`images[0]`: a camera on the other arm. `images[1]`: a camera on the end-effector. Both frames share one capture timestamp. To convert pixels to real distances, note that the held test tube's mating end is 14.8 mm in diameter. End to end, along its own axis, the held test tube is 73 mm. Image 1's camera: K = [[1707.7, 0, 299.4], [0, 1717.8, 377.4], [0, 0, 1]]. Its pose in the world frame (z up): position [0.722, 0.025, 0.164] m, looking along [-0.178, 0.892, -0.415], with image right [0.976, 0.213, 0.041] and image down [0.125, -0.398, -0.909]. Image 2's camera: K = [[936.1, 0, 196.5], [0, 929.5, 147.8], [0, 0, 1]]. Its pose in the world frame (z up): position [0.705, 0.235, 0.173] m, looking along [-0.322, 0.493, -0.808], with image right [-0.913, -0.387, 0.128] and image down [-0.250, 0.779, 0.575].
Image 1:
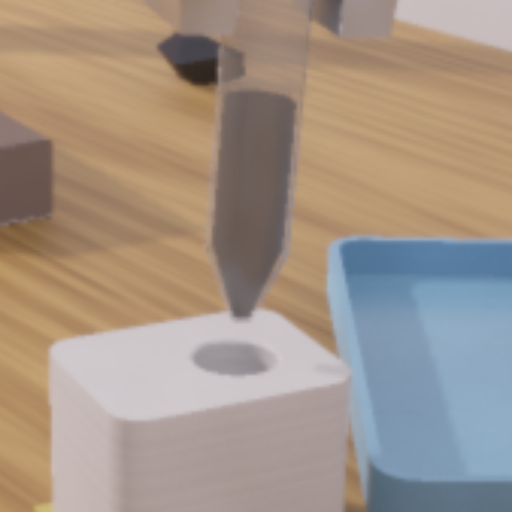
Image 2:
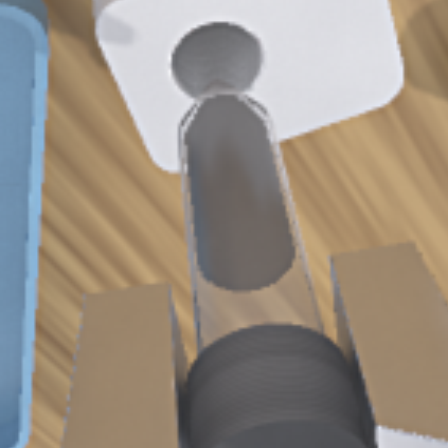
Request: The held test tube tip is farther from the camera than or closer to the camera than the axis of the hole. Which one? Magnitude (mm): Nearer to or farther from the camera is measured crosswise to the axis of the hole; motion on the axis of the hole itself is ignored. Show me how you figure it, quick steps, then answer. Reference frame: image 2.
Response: Image 2: tip at (218, 88), hole at (216, 64)
Image 1: tip at (240, 319), hole at (235, 356)
Let g be the gap along the axis, d the offset away from image 2's camera, and s the offset to the right in image 2
s ≈ -0.9 mm
In image 2 it looks 3.8 mm out along the axis: 0.52 g + 0.85 d = 3.8
In image 1 it looks 6.6 mm out along the axis: 0.91 g + 0.37 d - 0.16 s = 6.6
Solving: g = 7.0 mm, d = 0.2 mm
Answer: Farther, 0.2 mm
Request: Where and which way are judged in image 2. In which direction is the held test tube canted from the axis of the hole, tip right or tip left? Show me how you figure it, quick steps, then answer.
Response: Tip at (218, 88)
50 mm back along its center line: (255, 312)
If it were straight, that would be at (279, 308)
The difference has a component of 24.1 px left
At about 8.46 px/mm, that's 24.1 / 8.46 = 2.8 mm
Its tail end leans asin(2.8 / 50) = 3° that way, so its tip points right
Answer: Right
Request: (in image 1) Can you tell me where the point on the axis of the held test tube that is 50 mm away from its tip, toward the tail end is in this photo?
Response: (264, 42)
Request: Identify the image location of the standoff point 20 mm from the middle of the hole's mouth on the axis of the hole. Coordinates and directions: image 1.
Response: (238, 252)
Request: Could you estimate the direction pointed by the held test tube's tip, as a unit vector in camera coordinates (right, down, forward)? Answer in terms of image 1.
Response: [-0.10, 0.91, 0.40]
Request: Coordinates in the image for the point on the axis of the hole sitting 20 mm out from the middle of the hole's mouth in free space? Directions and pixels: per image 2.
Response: (236, 131)
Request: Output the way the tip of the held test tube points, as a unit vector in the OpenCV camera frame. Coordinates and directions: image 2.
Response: [-0.07, -0.58, 0.81]
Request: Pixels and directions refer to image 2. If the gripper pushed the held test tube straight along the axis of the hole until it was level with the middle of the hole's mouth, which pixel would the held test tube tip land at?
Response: (211, 67)
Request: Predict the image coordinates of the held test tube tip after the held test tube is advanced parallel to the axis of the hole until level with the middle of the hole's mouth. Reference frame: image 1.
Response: (239, 355)
